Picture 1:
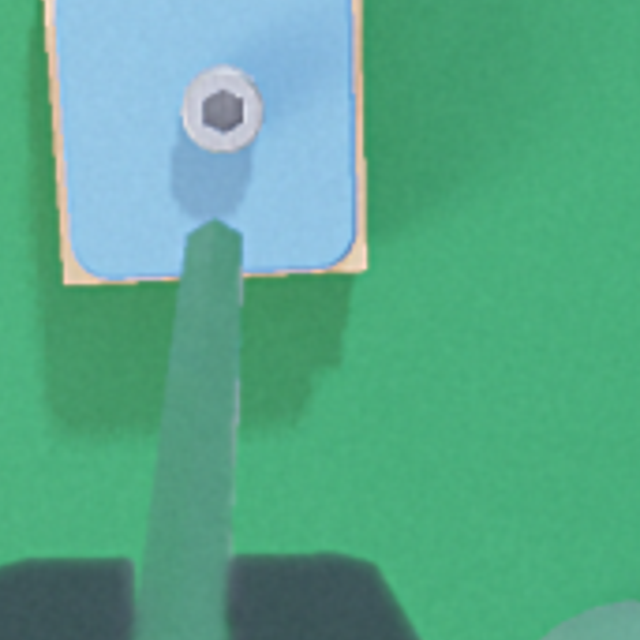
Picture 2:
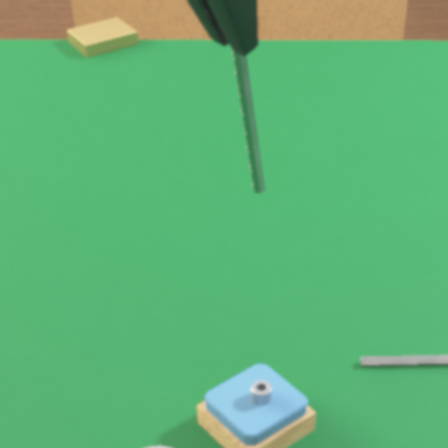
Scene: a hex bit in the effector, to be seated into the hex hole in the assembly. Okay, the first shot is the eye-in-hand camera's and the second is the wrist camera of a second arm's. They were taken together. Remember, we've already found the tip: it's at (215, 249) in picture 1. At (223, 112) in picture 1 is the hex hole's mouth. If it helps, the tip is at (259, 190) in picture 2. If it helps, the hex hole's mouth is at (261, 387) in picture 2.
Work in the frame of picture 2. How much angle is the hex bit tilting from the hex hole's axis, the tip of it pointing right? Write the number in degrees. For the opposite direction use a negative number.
7
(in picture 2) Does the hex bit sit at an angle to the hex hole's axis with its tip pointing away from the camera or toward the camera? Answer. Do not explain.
away
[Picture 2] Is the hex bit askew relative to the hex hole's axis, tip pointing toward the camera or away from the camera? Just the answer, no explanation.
away
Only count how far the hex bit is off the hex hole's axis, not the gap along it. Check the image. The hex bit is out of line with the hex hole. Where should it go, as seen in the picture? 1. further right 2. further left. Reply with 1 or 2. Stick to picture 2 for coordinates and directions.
1
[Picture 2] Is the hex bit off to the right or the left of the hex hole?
It's off to the left.
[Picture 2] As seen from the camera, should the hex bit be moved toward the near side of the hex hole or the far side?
near
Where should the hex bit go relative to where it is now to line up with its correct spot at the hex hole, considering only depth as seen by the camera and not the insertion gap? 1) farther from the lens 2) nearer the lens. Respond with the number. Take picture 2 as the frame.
2
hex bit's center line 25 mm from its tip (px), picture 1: (202, 398)
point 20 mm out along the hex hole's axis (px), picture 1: (228, 137)
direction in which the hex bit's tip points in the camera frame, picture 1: [0.02, -0.48, 0.88]
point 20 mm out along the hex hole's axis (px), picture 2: (261, 345)
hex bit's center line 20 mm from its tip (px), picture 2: (250, 130)
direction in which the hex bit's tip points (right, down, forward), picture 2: [0.18, 0.71, 0.68]
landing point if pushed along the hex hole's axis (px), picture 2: (258, 382)
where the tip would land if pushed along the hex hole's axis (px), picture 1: (199, 107)
